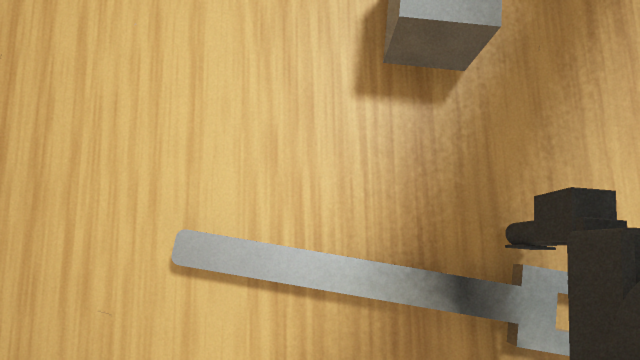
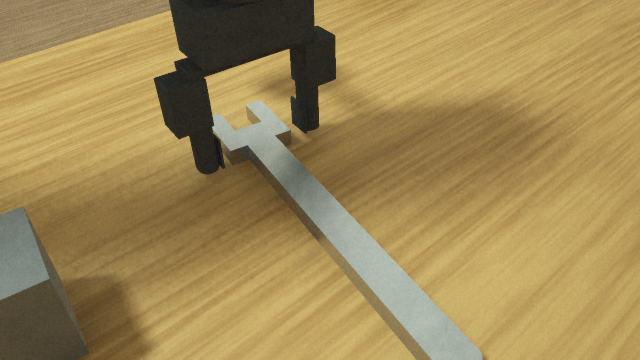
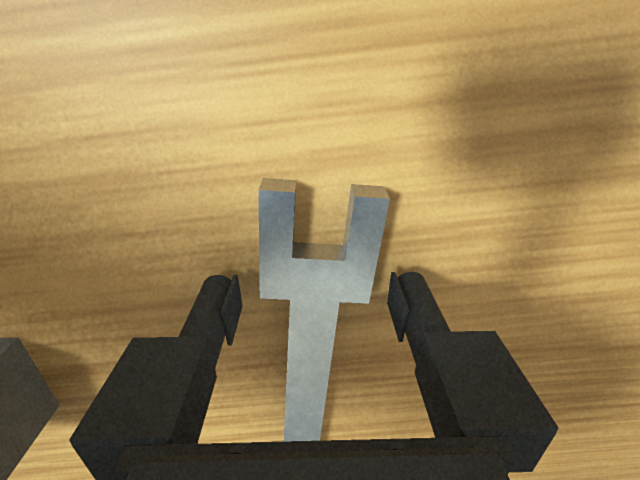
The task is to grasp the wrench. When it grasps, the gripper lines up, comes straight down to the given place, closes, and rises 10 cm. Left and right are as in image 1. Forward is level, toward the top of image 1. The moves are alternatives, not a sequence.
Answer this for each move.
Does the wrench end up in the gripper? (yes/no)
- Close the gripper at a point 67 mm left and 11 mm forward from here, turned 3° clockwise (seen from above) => yes
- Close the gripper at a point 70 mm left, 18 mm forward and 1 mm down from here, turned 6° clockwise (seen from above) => yes
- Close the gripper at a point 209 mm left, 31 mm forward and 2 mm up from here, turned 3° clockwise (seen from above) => no
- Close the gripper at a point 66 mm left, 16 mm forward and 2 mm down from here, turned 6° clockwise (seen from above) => yes
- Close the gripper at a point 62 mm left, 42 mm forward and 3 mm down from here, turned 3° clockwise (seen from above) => no
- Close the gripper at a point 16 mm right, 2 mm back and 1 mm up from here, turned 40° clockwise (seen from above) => no
